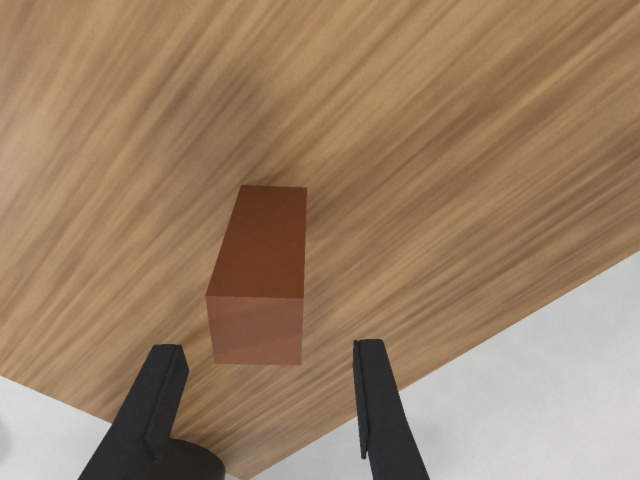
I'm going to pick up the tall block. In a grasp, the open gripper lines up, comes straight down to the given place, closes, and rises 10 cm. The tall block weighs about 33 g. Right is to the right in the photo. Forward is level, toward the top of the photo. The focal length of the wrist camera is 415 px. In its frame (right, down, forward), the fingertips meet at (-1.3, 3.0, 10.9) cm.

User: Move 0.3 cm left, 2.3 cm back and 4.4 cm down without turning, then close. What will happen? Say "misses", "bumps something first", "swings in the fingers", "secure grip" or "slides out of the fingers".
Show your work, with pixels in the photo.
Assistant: Open fingertips: (218, 304) and (333, 302)
Their height above the table: 2.0 cm
Way in: clear.
Between the pads: nothing. They close 0.9 cm to the side of it.
Answer: misses

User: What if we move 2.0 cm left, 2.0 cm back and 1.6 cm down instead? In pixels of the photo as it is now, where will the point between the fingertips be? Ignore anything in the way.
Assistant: (215, 357)

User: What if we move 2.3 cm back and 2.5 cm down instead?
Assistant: (280, 342)
